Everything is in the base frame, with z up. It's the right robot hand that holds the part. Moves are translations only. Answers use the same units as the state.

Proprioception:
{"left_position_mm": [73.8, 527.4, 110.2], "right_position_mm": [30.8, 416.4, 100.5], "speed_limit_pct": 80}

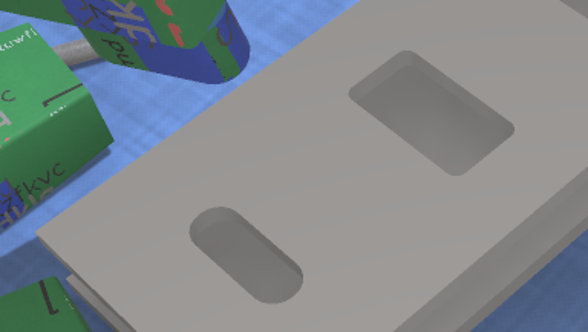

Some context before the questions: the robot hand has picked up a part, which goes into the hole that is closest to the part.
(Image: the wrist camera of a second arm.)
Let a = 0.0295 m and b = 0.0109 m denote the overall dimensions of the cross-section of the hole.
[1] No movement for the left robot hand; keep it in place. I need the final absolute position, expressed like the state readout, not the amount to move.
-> [73.8, 527.4, 110.2]
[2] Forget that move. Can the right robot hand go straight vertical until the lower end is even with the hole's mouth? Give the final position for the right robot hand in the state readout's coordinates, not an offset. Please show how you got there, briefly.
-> Now at [30.8, 416.4, 100.5]
Move by [0.0, 0.0, -55.5]
x: 30.8 + 0.0 = 30.8
y: 416.4 + 0.0 = 416.4
z: 100.5 - 55.5 = 45.0
Answer: [30.8, 416.4, 45.0]
